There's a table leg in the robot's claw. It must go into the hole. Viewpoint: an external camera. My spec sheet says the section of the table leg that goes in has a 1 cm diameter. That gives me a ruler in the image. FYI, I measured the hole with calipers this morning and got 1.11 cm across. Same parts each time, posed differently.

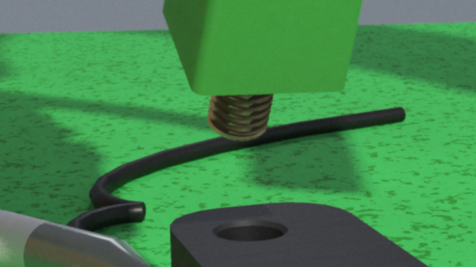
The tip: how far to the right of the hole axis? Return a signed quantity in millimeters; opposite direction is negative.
-1.7
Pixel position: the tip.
(236, 123)
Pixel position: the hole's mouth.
(250, 230)

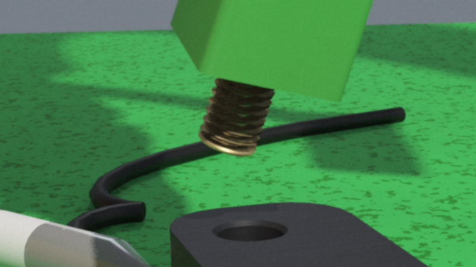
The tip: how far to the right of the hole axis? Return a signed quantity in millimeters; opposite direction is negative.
-3.6
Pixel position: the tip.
(226, 143)
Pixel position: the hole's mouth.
(250, 230)

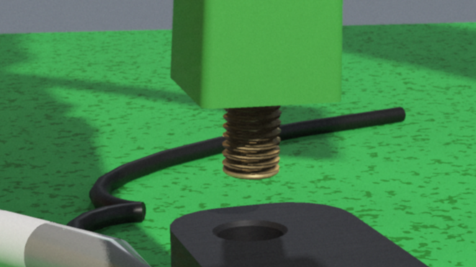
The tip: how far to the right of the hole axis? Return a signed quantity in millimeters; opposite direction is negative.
0.3
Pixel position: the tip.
(250, 171)
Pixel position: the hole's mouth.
(250, 230)

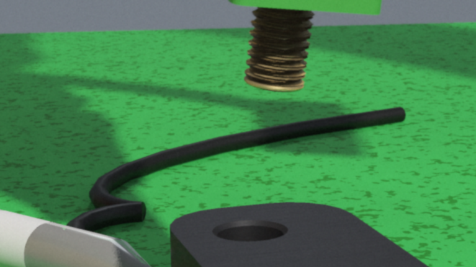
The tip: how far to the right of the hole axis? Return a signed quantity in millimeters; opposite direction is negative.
4.3
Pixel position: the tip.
(273, 84)
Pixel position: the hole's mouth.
(250, 230)

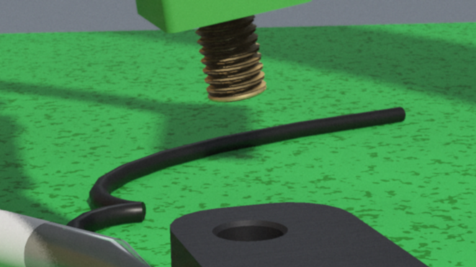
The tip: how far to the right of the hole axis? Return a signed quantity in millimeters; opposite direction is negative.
-1.6
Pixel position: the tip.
(237, 93)
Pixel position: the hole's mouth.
(250, 230)

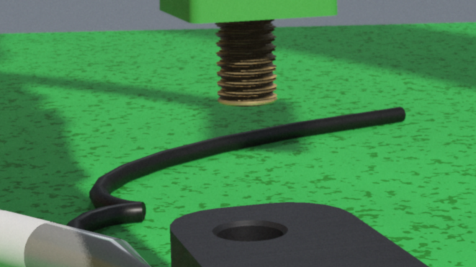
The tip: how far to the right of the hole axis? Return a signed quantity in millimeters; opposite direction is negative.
0.0
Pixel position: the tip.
(247, 101)
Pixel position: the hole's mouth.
(250, 230)

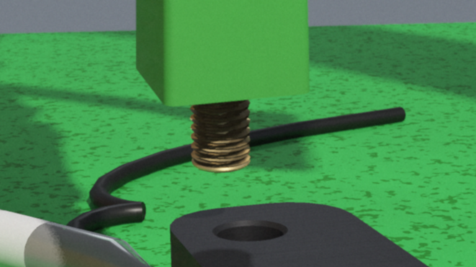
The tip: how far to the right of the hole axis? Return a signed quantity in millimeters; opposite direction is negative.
-4.6
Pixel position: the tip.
(220, 163)
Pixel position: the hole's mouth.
(250, 230)

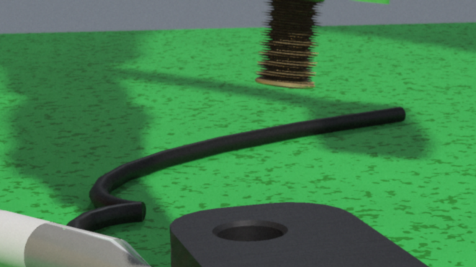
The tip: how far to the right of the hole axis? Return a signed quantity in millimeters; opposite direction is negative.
6.0
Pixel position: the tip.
(284, 85)
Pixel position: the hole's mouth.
(250, 230)
